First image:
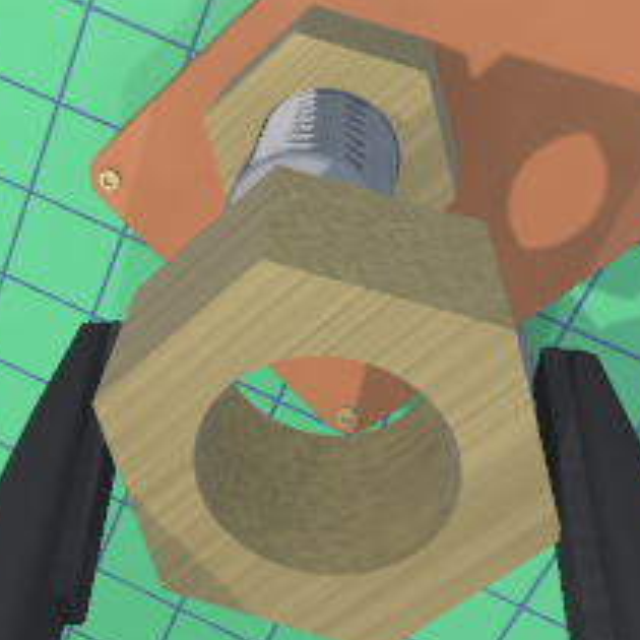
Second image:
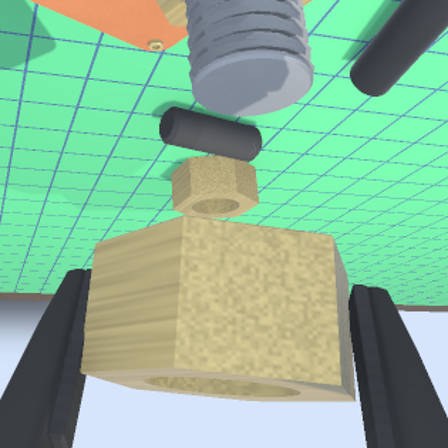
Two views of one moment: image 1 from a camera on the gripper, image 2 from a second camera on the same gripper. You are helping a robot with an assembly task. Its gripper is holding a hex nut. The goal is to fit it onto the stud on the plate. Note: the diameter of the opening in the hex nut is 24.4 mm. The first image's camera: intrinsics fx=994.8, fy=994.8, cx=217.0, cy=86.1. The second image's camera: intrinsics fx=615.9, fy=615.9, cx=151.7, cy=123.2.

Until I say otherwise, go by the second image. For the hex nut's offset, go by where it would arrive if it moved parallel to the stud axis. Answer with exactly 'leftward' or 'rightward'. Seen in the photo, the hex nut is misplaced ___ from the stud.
leftward

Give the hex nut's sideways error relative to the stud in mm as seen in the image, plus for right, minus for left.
-8 mm

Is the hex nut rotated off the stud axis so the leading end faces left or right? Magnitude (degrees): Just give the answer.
right, 6°

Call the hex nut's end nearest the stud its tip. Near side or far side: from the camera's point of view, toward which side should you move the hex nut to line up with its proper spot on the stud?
Near side

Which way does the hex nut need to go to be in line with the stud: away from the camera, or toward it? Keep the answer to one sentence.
It needs to go toward the camera.

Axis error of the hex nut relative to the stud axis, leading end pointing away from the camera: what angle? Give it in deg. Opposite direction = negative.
+2

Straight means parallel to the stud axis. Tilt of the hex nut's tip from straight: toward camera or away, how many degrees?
Away, 2°
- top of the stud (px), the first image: [302, 228]
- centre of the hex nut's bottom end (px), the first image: [329, 343]
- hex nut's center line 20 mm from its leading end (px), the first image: [325, 467]
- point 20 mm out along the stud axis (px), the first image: [278, 299]
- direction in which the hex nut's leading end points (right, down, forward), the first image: [0.12, -0.33, 0.94]
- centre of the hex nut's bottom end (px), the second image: [224, 258]
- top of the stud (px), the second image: [252, 89]
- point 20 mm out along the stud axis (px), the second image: [263, 188]
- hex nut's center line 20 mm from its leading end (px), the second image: [220, 384]
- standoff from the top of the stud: 32 mm
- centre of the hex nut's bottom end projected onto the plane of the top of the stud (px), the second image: [211, 97]
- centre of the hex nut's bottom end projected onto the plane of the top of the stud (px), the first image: [357, 221]
